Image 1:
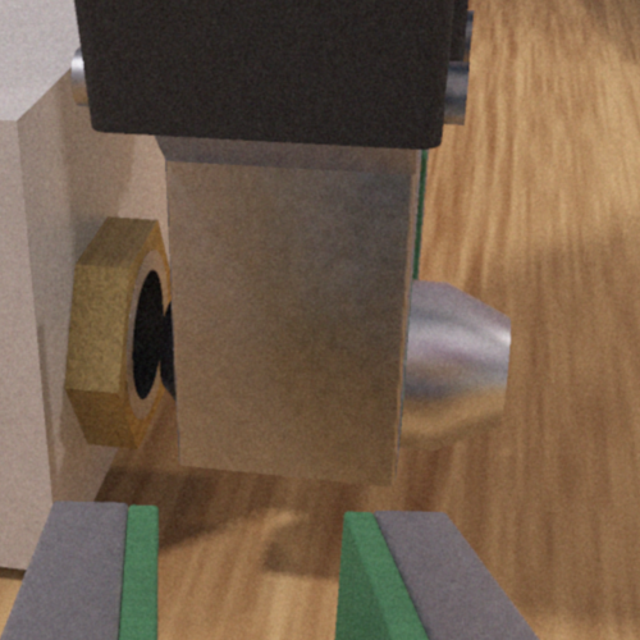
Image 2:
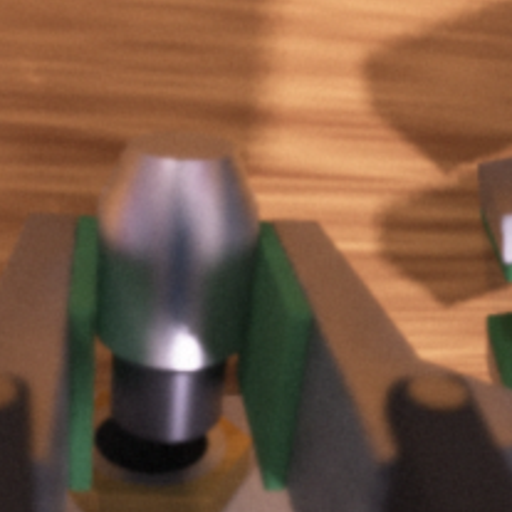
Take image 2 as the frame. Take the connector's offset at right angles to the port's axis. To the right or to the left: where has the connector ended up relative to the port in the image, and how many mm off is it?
To the right, 2 mm
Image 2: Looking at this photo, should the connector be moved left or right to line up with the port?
It should be moved left.
